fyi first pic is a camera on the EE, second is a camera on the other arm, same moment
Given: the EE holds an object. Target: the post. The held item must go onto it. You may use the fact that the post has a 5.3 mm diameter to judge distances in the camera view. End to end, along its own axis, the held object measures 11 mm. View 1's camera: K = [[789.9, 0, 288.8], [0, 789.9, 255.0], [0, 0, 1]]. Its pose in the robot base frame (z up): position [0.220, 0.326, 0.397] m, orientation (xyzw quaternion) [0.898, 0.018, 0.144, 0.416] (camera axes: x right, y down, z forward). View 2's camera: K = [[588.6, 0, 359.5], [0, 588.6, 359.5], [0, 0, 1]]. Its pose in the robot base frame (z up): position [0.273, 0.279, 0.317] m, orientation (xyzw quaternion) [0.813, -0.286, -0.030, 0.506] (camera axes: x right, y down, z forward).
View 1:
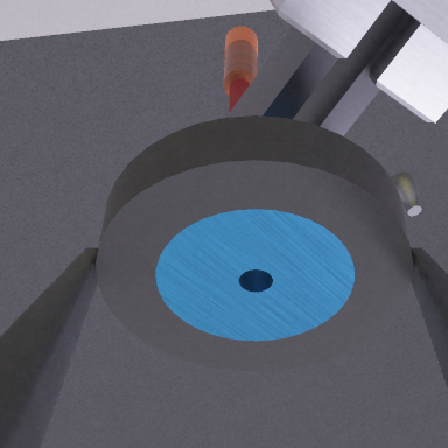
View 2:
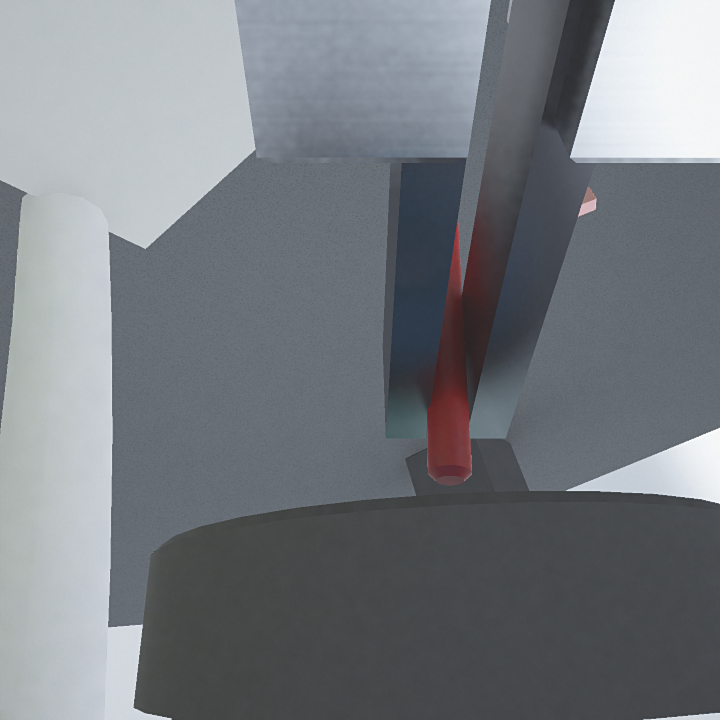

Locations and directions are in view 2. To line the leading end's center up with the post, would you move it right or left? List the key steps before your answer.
Leading end at [439, 550], post at [450, 480]
Gap along the axis ≈ 10.7 mm
Pushed straight on, it lands at [437, 446]
Its miss has a component of 11.8 px left
Scale that way ≈ 9.03 px/mm
Offset = 11.8 / 9.03 = 1.3 mm
Answer: Right
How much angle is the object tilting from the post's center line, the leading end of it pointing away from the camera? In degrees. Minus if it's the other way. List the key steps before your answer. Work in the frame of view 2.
If it were straight, the object would be seen about 77° from end-on
It's seen about 83° from end-on
Its rear end leans 83 - 77 = 6° away from the camera, so its leading end points towards the camera
Answer: -6
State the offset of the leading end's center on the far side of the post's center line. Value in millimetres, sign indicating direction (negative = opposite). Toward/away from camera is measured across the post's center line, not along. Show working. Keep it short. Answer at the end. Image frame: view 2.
View 2: leading end at [439, 550], post at [450, 480]
View 1: leading end at [255, 233], post at [235, 239]
Let g be the gap along the axis, d the offset away from view 2's camera, and s the offset to the right in view 2
s ≈ -1.3 mm
In view 2 it looks 6.5 mm out along the axis: 0.94 g + 0.33 d = 6.5
In view 1 it looks -1.2 mm out along the axis: 0.62 g + 0.7 d + 0.35 s = -1.2
Solving: g = 10.6 mm, d = -10.4 mm
Answer: -10.4
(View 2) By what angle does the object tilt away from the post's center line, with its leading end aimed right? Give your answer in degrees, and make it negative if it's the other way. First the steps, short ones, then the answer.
Leading end at [439, 550]
10 mm back along its center line: [450, 669]
If it were straight, that would be at [442, 669]
The difference has a component of 7.2 px right
At about 11.6 px/mm, that's 7.2 / 11.6 = 0.6 mm
Its rear end leans asin(0.6 / 10) = 3° that way, so its leading end points left
Answer: -3
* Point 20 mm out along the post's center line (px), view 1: [233, 310]
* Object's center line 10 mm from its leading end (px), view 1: [255, 275]
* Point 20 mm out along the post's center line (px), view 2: [456, 669]
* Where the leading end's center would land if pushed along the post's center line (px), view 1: [255, 198]
